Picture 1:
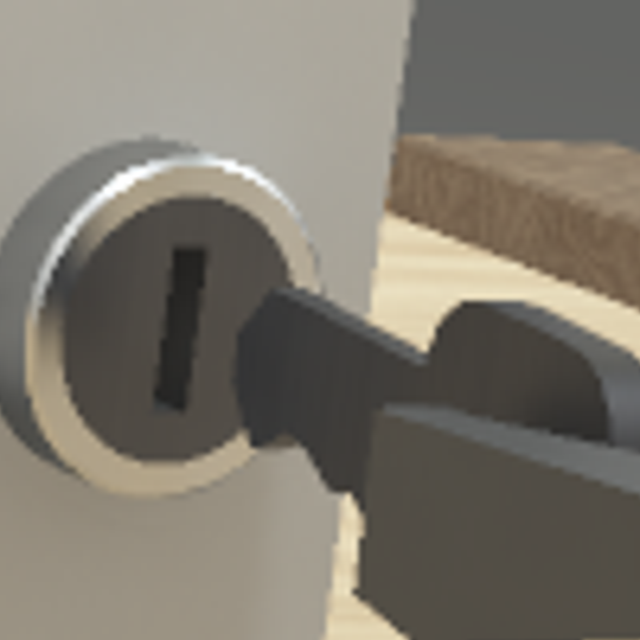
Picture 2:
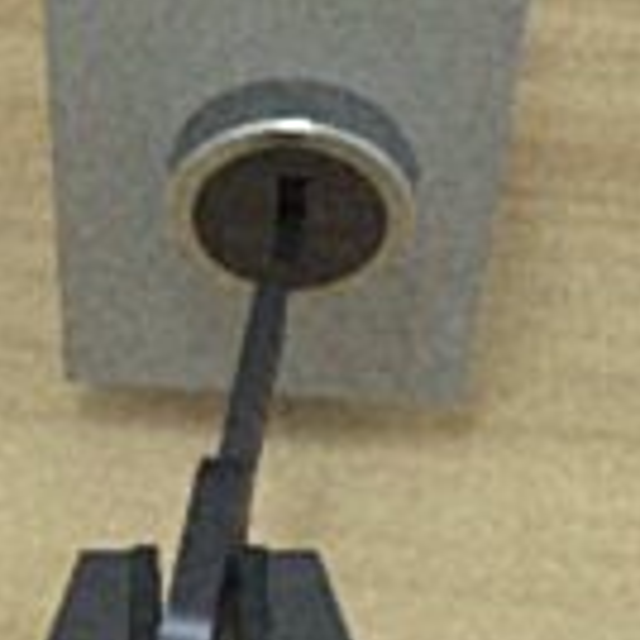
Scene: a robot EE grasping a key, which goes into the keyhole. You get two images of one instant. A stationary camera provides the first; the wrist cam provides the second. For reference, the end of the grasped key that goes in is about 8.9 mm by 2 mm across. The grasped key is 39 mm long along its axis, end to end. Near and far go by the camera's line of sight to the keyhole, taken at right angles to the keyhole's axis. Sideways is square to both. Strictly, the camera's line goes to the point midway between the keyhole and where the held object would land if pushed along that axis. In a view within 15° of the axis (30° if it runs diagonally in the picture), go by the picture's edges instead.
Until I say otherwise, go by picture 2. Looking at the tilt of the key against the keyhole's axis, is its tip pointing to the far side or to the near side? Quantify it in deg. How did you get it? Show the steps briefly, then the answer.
If it were straight, the key would be seen about 46° from end-on
It's seen about 47° from end-on
Its tail end leans 47 - 46 = 1° to the far side, so its tip points to the near side
=> Near side, 1°

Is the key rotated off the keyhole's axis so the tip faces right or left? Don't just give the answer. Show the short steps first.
Tip at (274, 294)
20 mm back along its center line: (228, 509)
If it were straight, that would be at (259, 508)
The difference has a component of 30.4 px left
At about 14.94 px/mm, that's 30.4 / 14.94 = 2.0 mm
Its tail end leans asin(2.0 / 20) = 6° that way, so its tip points right
=> Right
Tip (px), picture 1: (251, 357)
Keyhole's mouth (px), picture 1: (179, 330)
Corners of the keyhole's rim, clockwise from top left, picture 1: (173, 246), (208, 247), (185, 413), (151, 413)
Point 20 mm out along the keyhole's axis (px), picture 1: (385, 418)
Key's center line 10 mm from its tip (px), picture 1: (338, 405)
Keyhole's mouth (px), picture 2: (289, 220)
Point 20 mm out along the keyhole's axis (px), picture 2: (276, 420)
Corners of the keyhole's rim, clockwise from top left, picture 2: (277, 174), (307, 176), (301, 264), (272, 262)
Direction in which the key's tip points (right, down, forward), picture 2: [0.18, -0.77, 0.61]
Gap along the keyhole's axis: 8.3 mm
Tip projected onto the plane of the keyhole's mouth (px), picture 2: (280, 215)
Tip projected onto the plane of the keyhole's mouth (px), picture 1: (169, 322)

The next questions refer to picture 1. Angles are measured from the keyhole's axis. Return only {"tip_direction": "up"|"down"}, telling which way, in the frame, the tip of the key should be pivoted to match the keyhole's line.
{"tip_direction": "down"}

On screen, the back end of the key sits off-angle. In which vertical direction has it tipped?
Down
